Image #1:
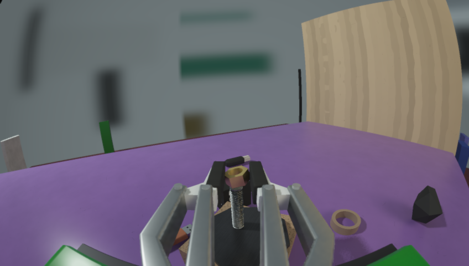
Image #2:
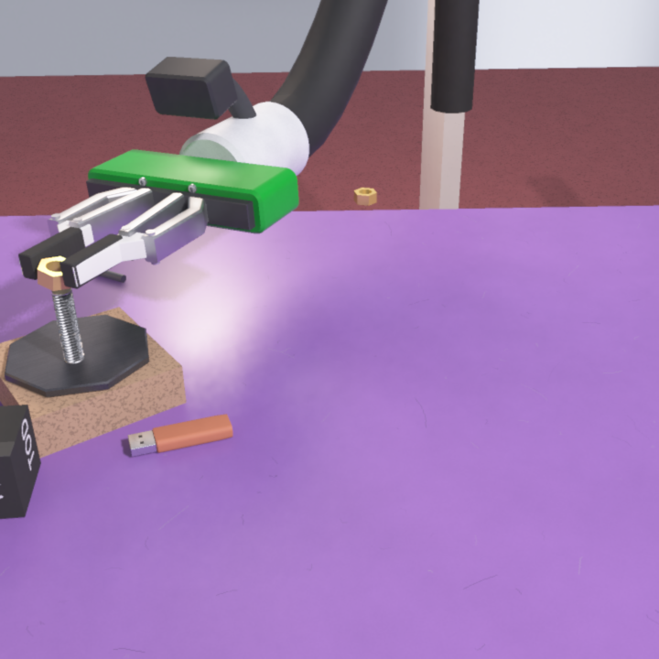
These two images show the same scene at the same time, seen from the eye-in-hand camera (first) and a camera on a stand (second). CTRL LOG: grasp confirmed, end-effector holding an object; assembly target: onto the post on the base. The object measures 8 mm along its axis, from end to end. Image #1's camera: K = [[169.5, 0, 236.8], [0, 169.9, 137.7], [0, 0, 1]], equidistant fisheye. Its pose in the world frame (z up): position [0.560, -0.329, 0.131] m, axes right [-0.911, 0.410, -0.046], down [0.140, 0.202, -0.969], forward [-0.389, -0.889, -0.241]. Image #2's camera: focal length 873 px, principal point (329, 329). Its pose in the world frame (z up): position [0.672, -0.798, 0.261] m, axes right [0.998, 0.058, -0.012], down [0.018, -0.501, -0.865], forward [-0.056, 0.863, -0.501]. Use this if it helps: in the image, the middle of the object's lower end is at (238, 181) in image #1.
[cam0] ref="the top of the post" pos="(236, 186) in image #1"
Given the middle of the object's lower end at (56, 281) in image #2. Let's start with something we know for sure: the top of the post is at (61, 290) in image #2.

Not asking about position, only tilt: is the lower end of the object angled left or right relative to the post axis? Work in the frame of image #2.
left

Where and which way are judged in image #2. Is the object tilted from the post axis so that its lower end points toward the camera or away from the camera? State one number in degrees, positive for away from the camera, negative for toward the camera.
+8

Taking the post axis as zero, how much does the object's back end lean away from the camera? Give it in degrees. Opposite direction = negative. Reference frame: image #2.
-8

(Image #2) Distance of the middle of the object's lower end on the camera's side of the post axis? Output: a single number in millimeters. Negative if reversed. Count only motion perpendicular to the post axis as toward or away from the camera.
-1

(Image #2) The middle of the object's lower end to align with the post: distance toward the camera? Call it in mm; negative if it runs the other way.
+1

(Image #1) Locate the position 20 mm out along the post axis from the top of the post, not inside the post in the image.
(234, 162)

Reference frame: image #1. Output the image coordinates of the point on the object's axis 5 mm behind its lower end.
(236, 175)

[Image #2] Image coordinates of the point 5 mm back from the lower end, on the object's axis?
(56, 272)

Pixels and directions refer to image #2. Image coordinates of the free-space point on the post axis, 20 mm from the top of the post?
(54, 252)

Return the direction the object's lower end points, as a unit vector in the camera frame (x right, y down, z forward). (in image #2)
[-0.18, 0.81, 0.55]

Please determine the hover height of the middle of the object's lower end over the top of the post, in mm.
4

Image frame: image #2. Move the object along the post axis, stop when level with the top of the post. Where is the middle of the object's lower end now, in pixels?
(58, 289)

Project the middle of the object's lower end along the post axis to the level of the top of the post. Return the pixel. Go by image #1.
(238, 186)

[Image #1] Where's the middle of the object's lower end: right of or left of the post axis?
right

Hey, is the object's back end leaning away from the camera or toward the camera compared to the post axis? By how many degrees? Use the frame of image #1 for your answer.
1° toward
